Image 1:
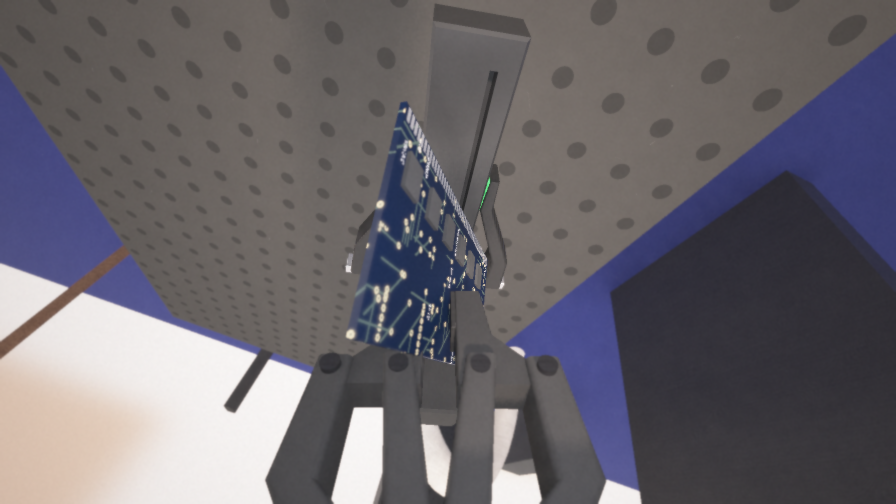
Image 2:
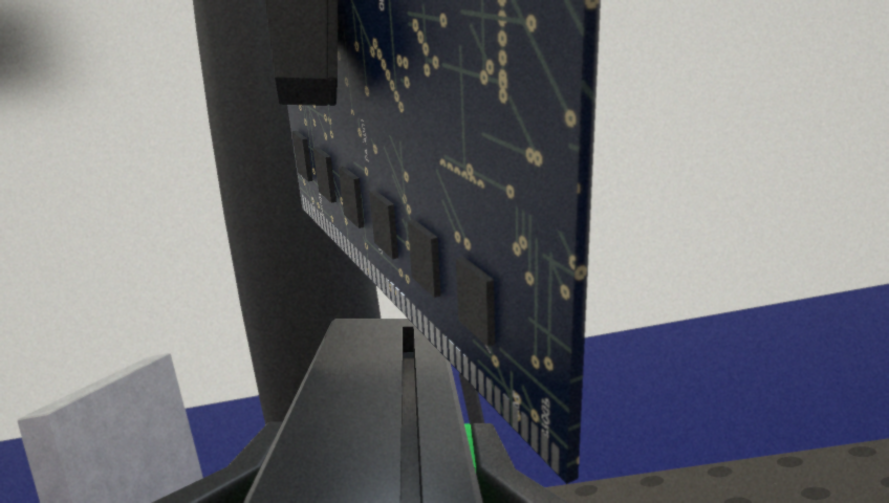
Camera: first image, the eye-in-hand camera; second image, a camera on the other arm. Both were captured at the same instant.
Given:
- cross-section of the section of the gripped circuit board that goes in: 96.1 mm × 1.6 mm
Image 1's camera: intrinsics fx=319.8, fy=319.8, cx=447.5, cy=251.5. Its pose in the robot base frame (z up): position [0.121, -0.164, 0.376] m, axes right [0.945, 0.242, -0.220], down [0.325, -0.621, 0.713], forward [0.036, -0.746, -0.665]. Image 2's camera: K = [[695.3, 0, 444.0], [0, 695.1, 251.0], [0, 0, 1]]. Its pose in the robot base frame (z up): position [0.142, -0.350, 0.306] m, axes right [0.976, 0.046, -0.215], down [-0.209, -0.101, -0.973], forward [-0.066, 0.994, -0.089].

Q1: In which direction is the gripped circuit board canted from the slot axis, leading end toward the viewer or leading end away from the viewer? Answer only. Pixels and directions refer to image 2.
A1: away
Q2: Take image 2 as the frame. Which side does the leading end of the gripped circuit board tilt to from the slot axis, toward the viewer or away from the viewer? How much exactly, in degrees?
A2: away, 18.4°
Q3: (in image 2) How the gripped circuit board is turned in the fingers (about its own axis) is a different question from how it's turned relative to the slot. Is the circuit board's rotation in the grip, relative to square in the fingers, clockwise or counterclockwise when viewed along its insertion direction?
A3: Counterclockwise
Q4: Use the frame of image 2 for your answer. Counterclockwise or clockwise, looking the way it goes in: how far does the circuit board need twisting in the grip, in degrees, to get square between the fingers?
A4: clockwise, 18.4 degrees
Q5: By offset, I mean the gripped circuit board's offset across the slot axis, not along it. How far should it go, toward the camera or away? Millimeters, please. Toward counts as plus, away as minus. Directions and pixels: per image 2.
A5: +7.8 mm
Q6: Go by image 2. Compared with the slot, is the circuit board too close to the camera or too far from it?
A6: Too far
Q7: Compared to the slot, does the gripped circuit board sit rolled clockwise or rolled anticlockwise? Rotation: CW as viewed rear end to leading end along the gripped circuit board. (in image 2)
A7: anticlockwise
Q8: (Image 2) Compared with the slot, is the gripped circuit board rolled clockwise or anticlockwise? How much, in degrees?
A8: anticlockwise, 24.0°
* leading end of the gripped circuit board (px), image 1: (460, 210)
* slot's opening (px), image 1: (463, 200)
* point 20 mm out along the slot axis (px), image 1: (464, 238)
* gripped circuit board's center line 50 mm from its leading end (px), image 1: (442, 360)
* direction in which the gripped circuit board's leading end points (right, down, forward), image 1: [0.12, -0.93, 0.36]
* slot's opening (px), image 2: (409, 396)
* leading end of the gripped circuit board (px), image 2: (393, 299)
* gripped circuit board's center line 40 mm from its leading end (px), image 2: (371, 49)
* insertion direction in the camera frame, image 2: [-0.01, 0.99, 0.12]
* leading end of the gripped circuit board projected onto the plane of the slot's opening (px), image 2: (393, 381)
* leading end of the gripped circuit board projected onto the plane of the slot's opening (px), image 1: (459, 184)
